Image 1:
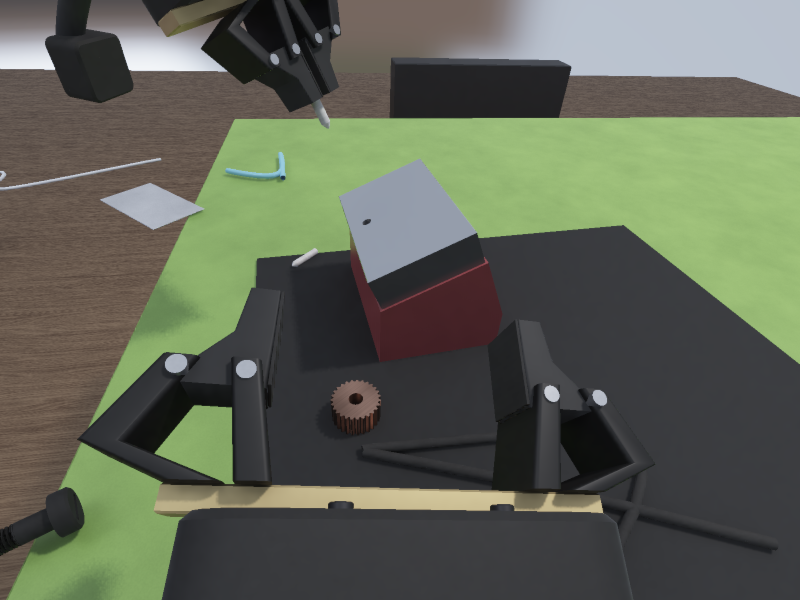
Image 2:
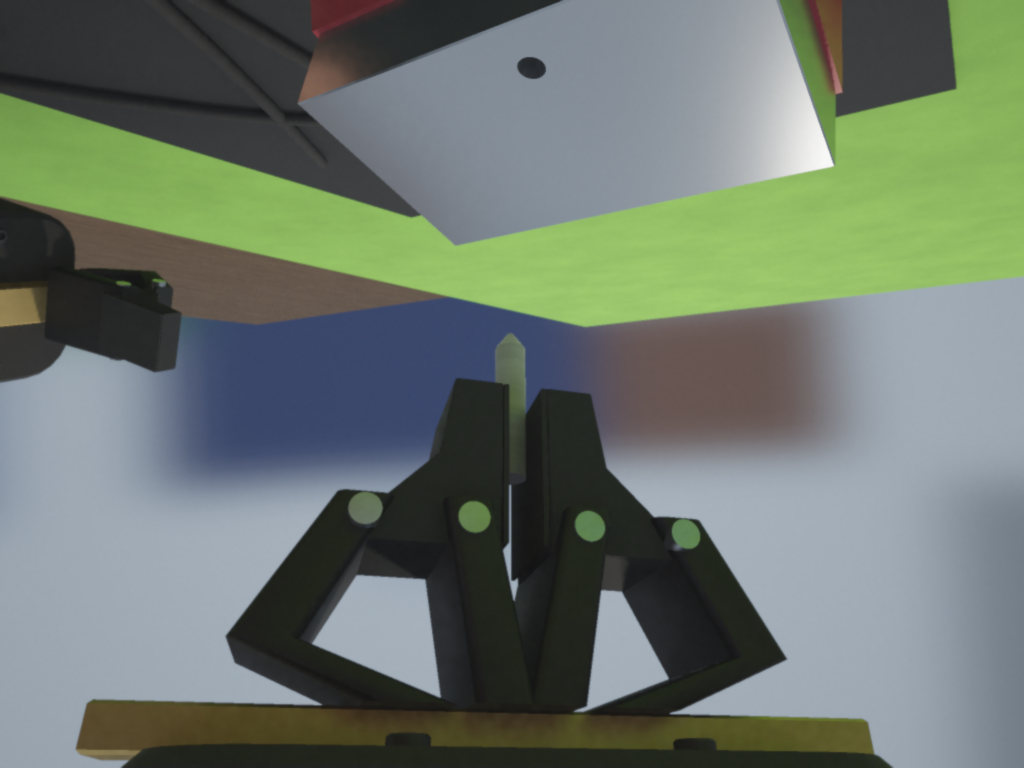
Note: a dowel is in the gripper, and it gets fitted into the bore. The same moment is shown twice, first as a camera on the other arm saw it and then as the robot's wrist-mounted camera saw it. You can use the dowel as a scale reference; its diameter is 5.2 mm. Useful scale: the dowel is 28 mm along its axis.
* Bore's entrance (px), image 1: (366, 222)
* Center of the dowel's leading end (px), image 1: (328, 128)
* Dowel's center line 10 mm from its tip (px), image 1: (319, 110)
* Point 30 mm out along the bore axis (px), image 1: (347, 181)
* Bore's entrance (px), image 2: (531, 68)
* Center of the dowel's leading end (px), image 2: (510, 334)
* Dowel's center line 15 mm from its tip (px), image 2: (510, 409)
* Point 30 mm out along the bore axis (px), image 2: (509, 187)
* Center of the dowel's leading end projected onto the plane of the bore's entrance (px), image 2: (554, 74)
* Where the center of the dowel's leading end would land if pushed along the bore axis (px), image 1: (370, 217)
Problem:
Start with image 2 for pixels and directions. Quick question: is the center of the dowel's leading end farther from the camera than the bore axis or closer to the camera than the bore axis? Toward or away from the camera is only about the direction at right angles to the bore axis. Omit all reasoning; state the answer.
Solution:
Farther
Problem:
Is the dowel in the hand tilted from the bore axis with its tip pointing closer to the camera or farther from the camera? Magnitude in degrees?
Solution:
8 degrees farther
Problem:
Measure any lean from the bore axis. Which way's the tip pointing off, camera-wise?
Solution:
Away from the camera.
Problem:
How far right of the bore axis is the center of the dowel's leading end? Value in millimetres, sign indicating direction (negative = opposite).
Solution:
5
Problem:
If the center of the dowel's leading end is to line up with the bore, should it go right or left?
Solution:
Left
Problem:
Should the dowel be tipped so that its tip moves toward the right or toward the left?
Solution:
Its tip should move toward the right.
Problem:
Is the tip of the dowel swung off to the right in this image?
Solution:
No.
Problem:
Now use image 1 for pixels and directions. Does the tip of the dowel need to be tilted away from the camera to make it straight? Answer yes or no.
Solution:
yes
